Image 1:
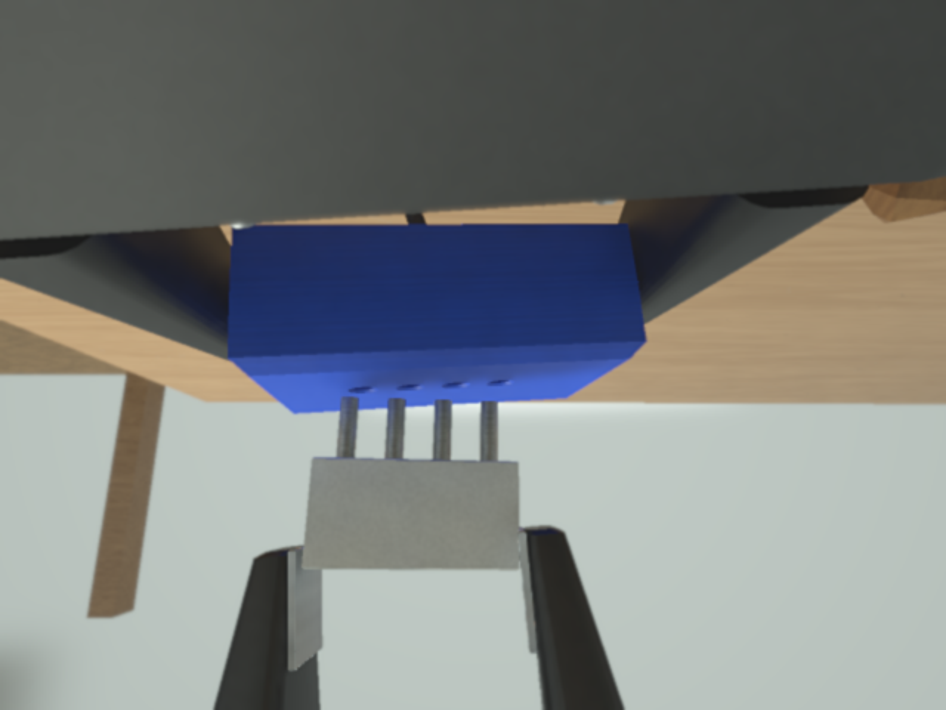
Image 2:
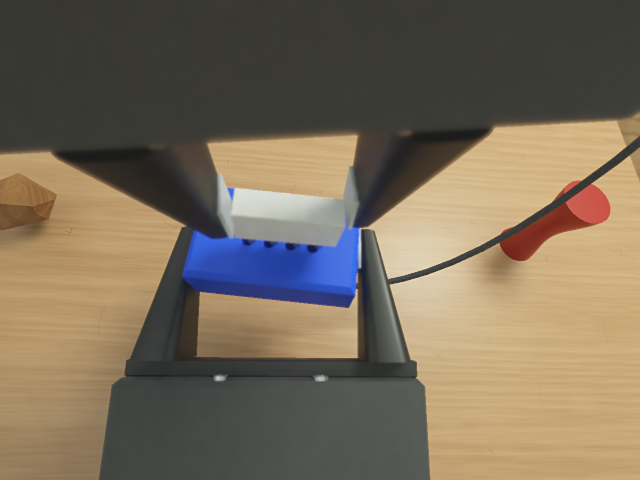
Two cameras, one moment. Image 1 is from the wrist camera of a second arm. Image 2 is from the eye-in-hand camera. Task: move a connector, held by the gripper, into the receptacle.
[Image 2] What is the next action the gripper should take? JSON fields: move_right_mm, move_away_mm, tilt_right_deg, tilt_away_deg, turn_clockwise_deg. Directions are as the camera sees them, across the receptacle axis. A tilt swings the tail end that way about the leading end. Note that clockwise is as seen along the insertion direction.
{"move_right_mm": -2.2, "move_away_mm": 0.8, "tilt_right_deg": -5, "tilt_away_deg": 1, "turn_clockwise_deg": 4}

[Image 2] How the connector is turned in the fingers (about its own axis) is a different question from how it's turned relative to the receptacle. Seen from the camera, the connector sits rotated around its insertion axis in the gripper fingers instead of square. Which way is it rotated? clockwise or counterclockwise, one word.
clockwise

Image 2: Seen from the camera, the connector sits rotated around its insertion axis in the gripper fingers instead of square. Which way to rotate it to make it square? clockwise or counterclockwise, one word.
counterclockwise

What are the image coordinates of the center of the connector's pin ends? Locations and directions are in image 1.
(420, 400)

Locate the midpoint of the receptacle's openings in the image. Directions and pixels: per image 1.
(432, 386)

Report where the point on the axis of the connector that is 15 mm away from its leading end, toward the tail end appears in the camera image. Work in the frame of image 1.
(416, 489)

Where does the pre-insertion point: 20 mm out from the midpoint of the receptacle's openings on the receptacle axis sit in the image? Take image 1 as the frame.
(440, 504)

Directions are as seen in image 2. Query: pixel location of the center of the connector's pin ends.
(285, 242)

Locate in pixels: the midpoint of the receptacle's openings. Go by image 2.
(279, 243)

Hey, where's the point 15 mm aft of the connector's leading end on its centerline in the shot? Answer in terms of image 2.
(287, 224)

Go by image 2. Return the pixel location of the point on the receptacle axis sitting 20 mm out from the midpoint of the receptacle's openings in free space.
(275, 218)

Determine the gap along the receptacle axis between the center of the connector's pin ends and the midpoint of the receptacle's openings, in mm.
2.3

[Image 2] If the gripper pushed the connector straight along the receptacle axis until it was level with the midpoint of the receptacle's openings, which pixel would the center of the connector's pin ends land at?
(285, 244)

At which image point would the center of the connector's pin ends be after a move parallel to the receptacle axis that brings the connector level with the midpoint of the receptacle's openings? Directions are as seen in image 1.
(419, 387)
